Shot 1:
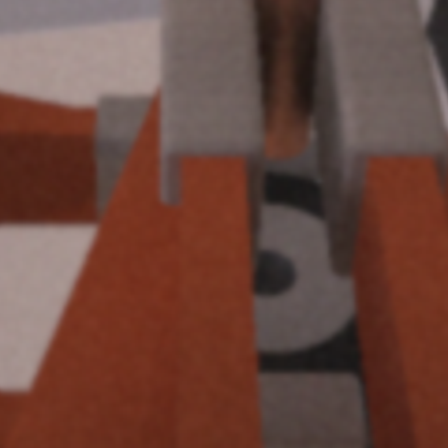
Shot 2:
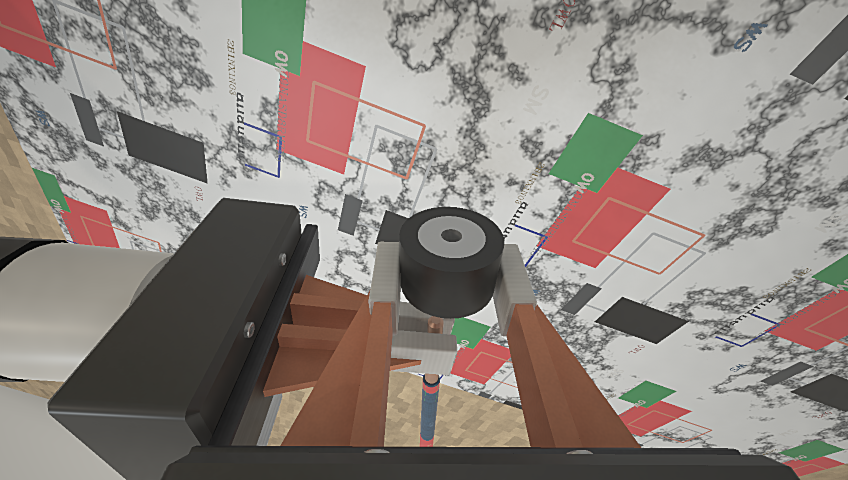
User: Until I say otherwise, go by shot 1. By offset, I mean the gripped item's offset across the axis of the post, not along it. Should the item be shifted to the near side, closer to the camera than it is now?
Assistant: Yes
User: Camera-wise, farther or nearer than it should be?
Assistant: Farther
